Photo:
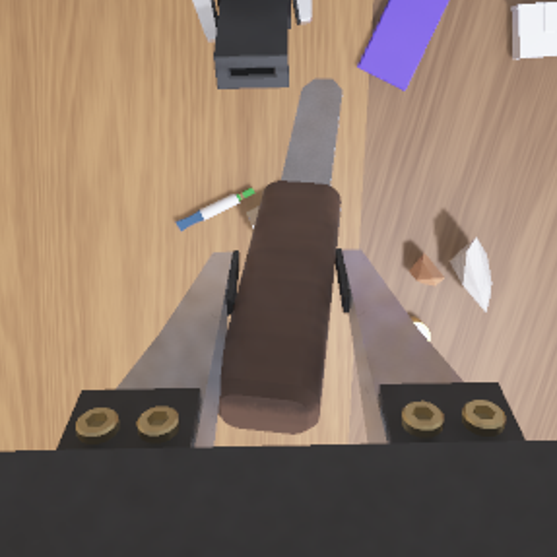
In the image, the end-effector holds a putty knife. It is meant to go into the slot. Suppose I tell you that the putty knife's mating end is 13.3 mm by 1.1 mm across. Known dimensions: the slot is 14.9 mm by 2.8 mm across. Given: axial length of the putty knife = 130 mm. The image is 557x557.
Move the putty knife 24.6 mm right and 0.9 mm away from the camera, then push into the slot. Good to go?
No. That move goes the wrong way. Tilt the putty knife's rear end 8 deg right and 7 deg away from the camera, pivoting on its tip. Shift the putty knife 24.6 mm left and 0.9 mm away from the camera. Then slide it straight in.
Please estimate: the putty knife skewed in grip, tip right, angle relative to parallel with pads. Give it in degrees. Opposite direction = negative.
8
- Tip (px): (324, 79)
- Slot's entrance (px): (252, 73)
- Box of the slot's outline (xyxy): [230, 69, 273, 76]
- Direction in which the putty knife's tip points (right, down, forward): [0.13, -0.64, 0.76]
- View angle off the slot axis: 33 deg
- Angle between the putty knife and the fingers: 17 deg
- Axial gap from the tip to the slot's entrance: 6.4 mm
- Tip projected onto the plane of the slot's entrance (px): (323, 68)
